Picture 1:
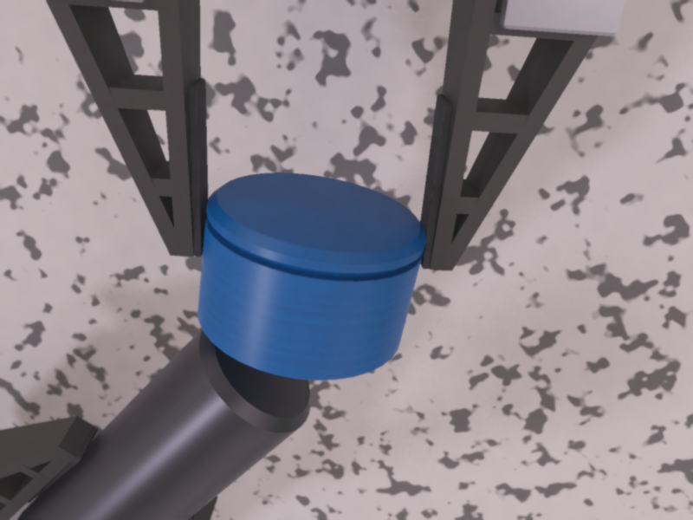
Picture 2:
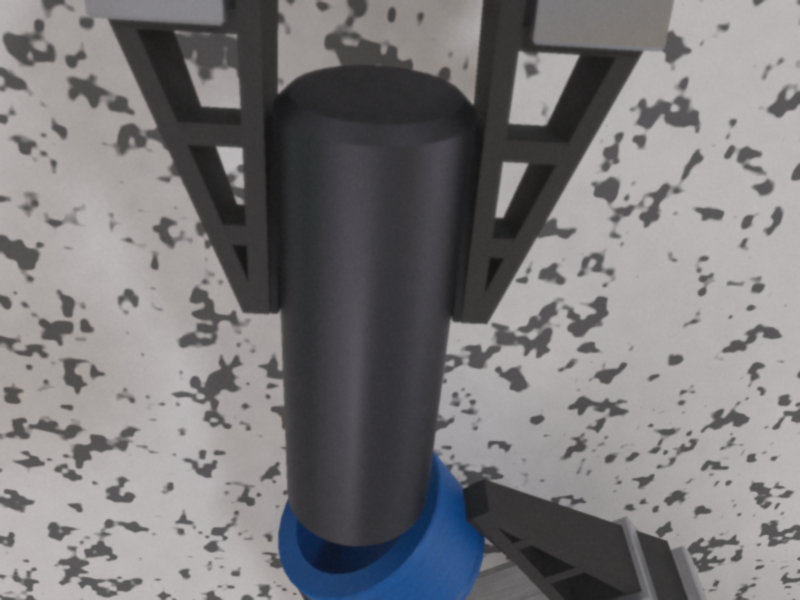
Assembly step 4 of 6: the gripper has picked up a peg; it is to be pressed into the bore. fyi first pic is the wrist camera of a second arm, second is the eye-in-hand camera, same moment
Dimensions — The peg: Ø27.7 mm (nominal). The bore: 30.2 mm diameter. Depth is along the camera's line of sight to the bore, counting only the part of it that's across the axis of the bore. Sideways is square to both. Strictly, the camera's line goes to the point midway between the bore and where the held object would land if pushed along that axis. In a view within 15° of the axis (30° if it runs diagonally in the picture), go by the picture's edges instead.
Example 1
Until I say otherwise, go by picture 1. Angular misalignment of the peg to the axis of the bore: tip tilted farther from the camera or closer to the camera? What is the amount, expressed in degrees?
closer, 6°
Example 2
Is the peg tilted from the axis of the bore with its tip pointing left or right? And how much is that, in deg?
right, 32°
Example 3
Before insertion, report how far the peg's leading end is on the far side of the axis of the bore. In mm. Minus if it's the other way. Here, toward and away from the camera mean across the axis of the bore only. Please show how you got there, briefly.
Picture 1: tip at x=264, y=364, bore at x=301, y=319
Picture 2: tip at x=357, y=492, bore at x=355, y=505
Let g be the gap along the axis, d the offset away from picture 1's camera, and s the offset to the right in picture 1
s ≈ -5.8 mm
In picture 1 it looks 10.1 mm out along the axis: 0.86 g - 0.51 d - 0.01 s = 10.1
In picture 2 it looks 1.3 mm out along the axis: 0.7 g + 0.57 d + 0.43 s = 1.3
Solving: g = 9.0 mm, d = -4.4 mm
Answer: -4.4
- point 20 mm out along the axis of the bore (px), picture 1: x=287, y=399
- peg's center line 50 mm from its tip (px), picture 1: x=129, y=488
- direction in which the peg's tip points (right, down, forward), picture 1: [0.67, -0.64, -0.39]
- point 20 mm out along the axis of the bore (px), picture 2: x=304, y=455
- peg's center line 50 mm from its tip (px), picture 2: x=367, y=284
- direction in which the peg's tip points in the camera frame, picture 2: [-0.06, 0.82, 0.57]
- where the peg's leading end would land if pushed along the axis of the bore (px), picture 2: x=379, y=514
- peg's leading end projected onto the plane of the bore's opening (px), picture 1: x=269, y=326
